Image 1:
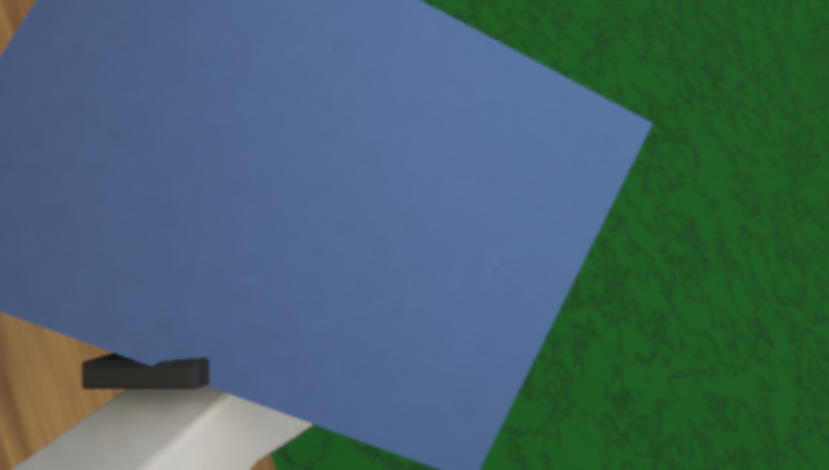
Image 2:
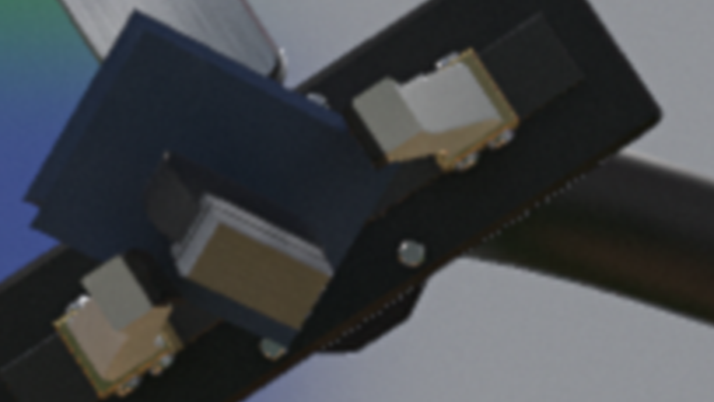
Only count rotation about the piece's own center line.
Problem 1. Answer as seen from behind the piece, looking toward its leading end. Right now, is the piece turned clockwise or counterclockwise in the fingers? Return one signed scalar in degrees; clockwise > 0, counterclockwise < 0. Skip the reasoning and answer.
27
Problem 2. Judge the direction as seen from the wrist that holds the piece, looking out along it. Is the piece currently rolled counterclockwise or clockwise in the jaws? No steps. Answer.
Clockwise
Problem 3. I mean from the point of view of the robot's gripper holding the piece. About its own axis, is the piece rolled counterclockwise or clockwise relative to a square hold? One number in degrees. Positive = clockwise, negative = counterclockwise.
27
